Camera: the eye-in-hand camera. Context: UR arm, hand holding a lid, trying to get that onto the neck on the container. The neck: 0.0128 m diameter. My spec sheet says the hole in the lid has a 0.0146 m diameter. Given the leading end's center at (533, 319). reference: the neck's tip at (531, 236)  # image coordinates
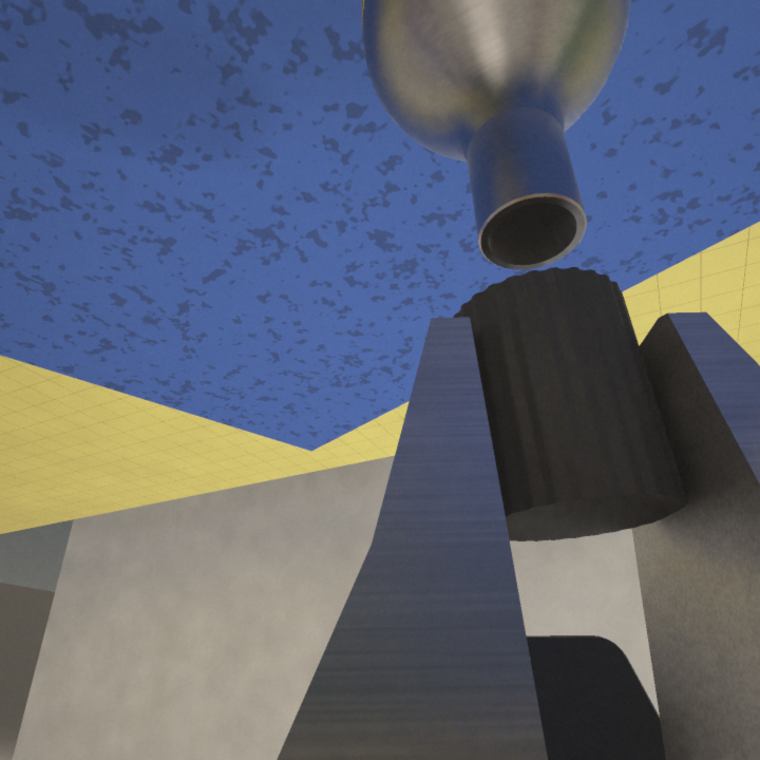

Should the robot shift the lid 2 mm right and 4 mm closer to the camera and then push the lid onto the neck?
No. Swing the lid's back end 5 degrees closer to the camera, pivoting on its leading end. Then make that move, and push it straight on.
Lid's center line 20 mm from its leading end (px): (571, 482)
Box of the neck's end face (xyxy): [478, 195, 586, 270]
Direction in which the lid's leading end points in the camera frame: [-0.07, -0.89, 0.44]
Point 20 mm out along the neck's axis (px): (560, 379)
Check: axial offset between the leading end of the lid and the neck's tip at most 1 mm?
No
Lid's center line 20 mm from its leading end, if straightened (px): (563, 478)
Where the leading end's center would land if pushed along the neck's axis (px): (523, 261)
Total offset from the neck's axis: 5 mm
